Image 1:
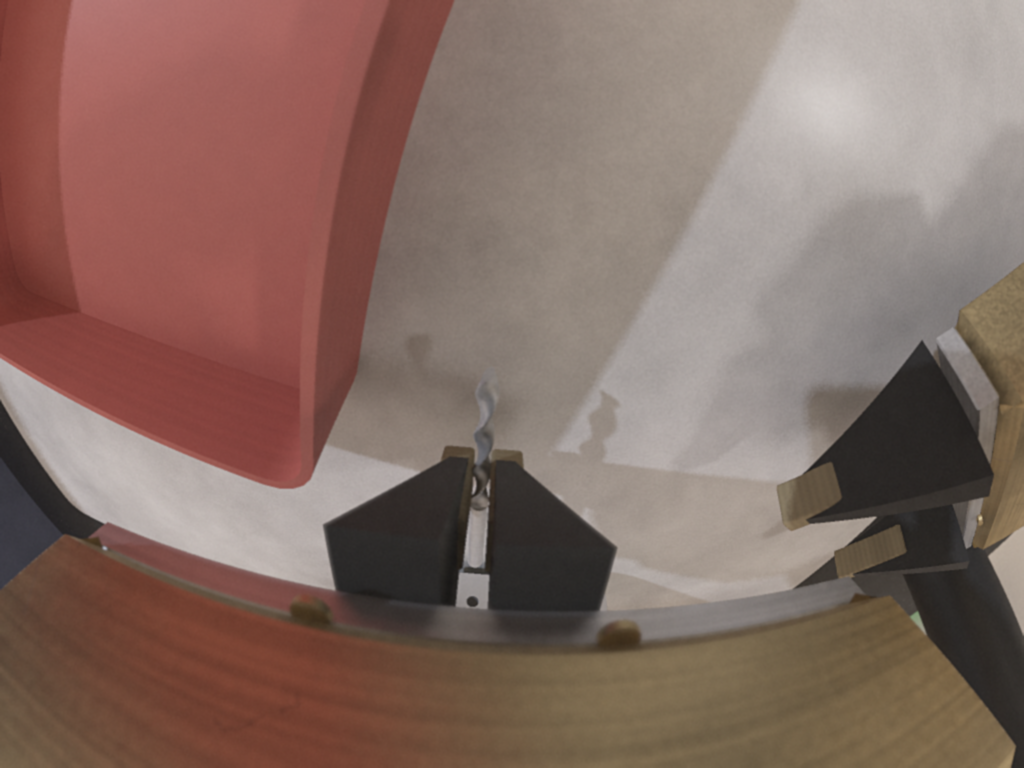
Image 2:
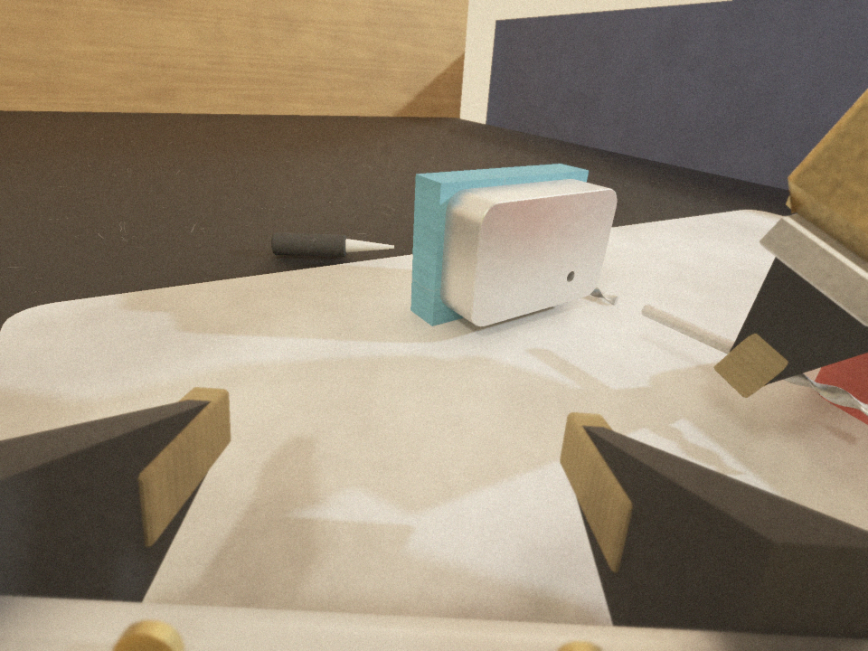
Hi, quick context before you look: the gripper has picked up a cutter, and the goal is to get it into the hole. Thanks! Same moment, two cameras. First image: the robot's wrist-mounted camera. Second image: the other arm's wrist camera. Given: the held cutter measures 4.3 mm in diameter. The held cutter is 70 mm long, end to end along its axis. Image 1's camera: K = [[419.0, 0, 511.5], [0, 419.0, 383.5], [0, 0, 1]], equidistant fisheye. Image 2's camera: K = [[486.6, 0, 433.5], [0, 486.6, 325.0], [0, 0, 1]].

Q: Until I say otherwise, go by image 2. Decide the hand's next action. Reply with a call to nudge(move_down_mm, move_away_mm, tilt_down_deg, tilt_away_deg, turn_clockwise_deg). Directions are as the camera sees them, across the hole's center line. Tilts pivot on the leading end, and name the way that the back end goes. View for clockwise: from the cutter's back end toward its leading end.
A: nudge(0.1, 0.1, 0, 0, 0)
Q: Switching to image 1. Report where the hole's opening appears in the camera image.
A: [472, 601]
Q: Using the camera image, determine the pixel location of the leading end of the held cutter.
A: [475, 561]
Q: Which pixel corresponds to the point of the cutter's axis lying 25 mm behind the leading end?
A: [478, 516]
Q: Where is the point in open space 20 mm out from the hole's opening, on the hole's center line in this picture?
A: [473, 579]
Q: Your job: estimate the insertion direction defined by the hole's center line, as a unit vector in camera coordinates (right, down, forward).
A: [-0.10, 0.77, 0.62]
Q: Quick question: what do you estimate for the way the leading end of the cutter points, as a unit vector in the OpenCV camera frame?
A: [-0.10, 0.77, 0.62]
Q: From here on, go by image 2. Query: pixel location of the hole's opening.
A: [570, 276]
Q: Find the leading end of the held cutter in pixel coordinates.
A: [644, 309]
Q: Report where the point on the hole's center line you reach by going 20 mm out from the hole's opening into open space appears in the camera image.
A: [612, 295]
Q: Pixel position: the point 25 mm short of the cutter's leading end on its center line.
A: [714, 340]
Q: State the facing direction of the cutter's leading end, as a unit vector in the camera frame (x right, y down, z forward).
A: [-0.56, -0.41, 0.72]
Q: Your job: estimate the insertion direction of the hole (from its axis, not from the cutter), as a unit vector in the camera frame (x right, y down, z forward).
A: [-0.56, -0.41, 0.71]
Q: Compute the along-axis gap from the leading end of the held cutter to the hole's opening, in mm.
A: 34
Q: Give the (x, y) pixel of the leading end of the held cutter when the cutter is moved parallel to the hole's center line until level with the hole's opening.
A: [570, 276]
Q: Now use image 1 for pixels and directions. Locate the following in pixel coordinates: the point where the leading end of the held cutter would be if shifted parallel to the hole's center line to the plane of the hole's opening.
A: [472, 601]
